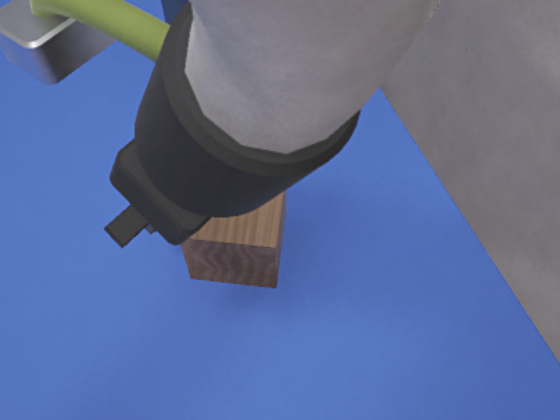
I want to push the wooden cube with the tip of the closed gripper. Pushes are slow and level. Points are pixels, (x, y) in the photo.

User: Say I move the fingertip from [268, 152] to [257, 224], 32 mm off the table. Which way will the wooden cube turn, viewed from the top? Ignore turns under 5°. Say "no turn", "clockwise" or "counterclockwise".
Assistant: clockwise
